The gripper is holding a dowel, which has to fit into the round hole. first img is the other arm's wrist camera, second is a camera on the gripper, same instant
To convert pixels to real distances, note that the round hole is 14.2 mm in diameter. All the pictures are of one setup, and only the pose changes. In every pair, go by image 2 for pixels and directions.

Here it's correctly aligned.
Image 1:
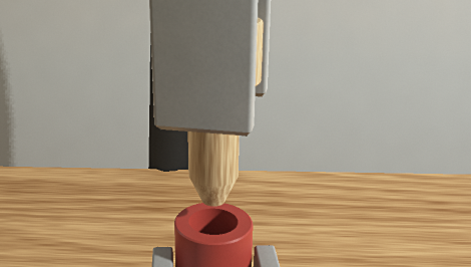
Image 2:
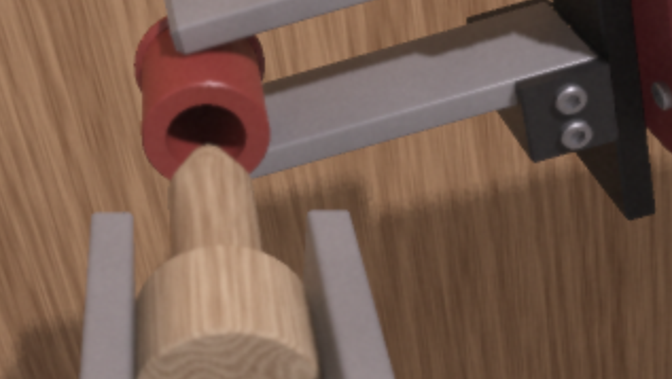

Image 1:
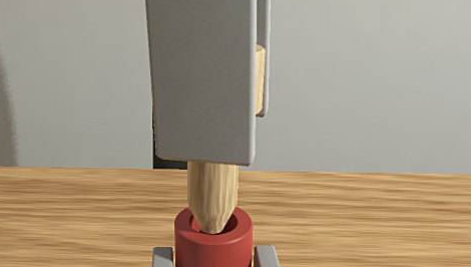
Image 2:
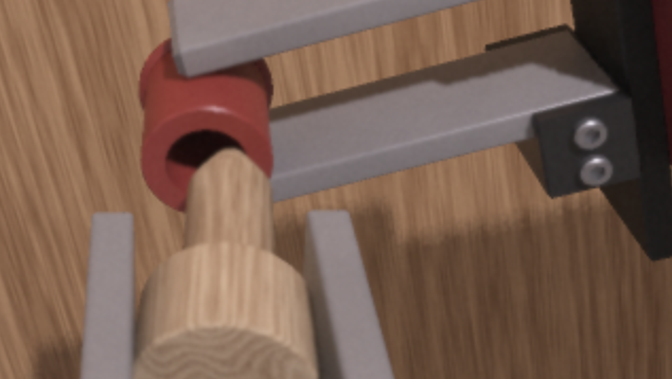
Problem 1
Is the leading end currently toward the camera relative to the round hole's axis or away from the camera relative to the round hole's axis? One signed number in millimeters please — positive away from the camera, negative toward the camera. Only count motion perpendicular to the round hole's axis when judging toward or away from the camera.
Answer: -0.1

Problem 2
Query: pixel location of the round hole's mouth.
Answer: (206, 164)

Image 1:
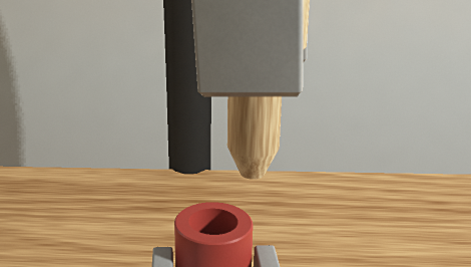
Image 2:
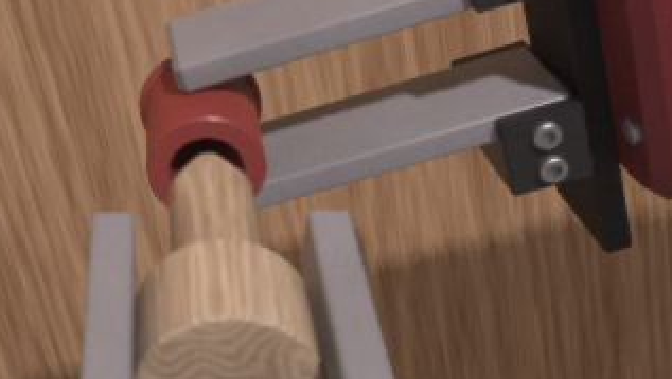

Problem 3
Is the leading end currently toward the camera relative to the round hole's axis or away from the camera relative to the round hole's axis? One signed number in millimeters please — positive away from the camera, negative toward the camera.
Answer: -10.7

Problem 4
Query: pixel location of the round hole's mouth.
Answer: (206, 170)
